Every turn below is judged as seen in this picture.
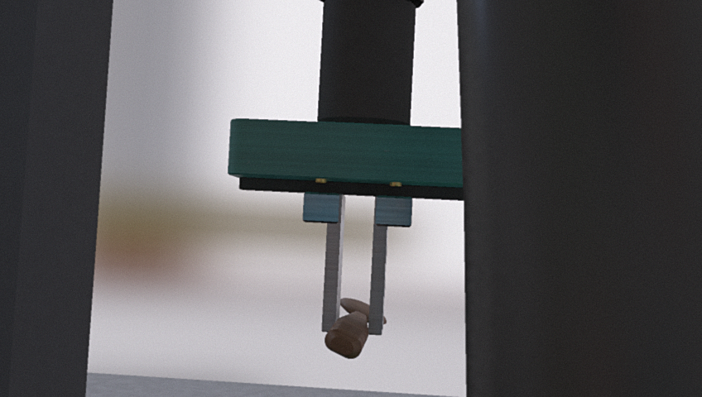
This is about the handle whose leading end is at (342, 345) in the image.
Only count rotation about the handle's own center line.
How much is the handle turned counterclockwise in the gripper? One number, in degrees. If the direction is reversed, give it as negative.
-23
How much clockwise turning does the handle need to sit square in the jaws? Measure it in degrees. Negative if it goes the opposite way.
-23
